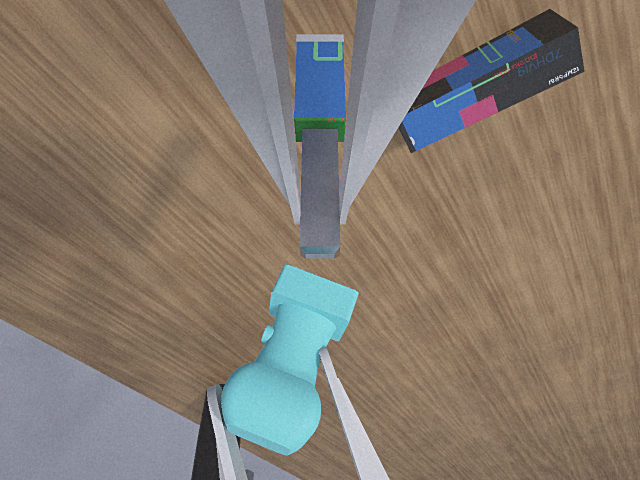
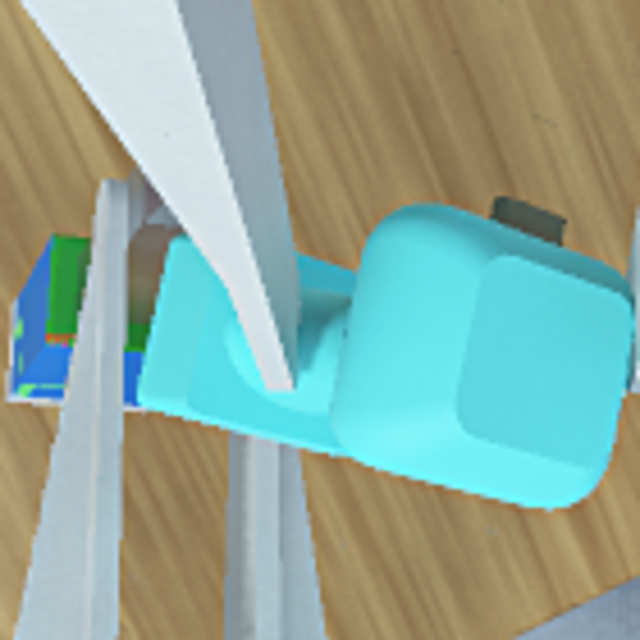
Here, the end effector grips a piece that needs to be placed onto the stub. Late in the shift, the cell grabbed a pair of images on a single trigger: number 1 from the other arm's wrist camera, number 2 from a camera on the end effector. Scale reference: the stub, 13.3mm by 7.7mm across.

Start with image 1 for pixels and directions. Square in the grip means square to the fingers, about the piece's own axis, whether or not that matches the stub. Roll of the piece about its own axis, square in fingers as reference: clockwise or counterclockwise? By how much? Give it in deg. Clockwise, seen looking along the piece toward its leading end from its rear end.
Clockwise, 14.8 deg
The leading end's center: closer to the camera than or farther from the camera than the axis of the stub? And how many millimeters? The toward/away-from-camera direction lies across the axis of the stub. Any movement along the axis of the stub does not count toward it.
Closer, 19 mm
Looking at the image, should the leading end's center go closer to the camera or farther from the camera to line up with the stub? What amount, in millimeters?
Farther, 19 mm
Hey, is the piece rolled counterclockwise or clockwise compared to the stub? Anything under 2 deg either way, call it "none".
Clockwise
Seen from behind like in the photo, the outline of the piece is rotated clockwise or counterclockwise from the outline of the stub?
clockwise
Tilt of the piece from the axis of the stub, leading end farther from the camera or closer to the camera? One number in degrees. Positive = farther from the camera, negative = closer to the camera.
10.0
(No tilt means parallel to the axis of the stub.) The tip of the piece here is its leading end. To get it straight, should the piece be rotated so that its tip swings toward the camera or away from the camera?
Toward the camera
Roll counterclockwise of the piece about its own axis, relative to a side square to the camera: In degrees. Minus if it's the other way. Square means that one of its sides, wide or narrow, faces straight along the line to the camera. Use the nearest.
1.9
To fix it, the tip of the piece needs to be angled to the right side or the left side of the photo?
It needs to be angled to the left side.
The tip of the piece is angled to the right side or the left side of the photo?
It is angled to the right side.
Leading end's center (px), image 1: (317, 289)
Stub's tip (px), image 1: (319, 256)
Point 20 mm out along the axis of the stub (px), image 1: (319, 315)
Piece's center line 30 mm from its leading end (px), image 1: (275, 396)
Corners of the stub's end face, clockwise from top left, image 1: (305, 254), (334, 254), (334, 258), (305, 258)
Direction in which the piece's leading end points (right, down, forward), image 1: [0.33, -0.76, 0.56]
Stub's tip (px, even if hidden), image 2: (216, 187)
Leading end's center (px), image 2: (254, 347)
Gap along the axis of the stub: 18 mm
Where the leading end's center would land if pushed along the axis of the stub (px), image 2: (212, 380)
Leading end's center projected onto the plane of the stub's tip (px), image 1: (318, 230)
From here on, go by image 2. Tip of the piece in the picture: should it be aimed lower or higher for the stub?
lower
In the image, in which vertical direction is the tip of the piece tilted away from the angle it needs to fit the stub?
Up
